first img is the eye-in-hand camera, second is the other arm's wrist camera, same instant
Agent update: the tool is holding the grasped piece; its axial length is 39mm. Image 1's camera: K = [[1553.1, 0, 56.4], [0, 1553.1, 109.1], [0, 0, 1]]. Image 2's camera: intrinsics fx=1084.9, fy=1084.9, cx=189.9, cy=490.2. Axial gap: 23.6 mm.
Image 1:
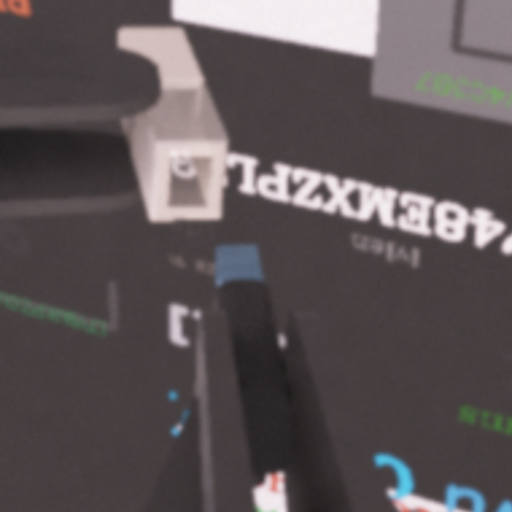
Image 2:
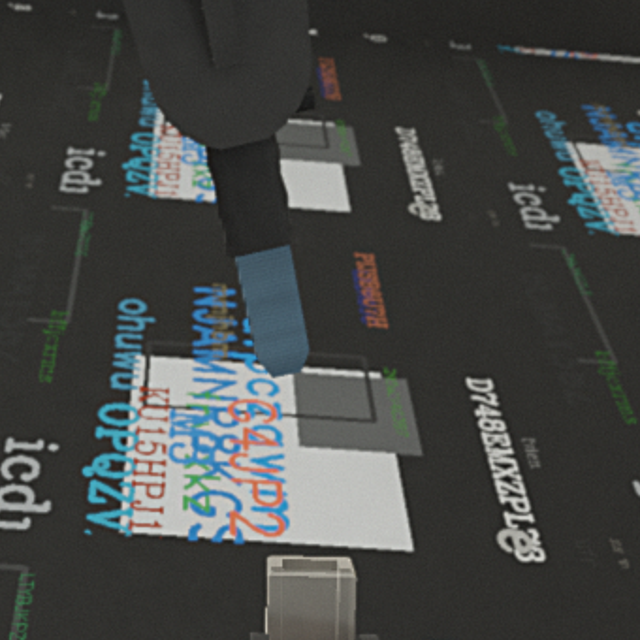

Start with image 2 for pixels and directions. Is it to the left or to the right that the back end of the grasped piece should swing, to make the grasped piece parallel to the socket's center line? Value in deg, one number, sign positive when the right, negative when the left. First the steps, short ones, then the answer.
Tip at [285, 373]
20 mm back along its center line: [252, 206]
If it were straight, that would be at [289, 201]
The difference has a component of 35.4 px to the left
At about 8.66 px/mm, that's 35.4 / 8.66 = 4.1 mm
Its back end leans asin(4.1 / 20) = 12° that way, so its tip points to the right
Answer: 12
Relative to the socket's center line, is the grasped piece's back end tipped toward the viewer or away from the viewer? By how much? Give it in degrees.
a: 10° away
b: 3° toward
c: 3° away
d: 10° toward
d
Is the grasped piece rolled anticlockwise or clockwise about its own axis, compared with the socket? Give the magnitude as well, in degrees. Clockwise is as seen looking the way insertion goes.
5° anticlockwise
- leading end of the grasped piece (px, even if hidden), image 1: [235, 264]
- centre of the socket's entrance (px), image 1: [189, 182]
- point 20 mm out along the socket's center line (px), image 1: [222, 274]
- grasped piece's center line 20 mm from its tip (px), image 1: [246, 340]
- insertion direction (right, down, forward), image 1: [-0.10, -0.45, 0.89]
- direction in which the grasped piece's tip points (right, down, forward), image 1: [0.06, -0.25, 0.97]
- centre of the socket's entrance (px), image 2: [310, 564]
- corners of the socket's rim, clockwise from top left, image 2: [282, 559], [337, 560], [340, 570], [282, 568]
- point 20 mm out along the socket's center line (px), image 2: [314, 403]
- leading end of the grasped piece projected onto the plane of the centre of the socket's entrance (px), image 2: [282, 563]
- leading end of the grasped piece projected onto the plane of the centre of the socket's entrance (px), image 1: [195, 156]
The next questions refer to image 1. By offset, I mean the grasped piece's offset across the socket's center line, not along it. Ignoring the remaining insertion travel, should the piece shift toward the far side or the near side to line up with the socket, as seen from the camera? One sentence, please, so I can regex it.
It should shift toward the far side.
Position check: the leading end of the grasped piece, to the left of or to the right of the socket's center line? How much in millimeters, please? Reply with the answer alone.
1.6 mm right
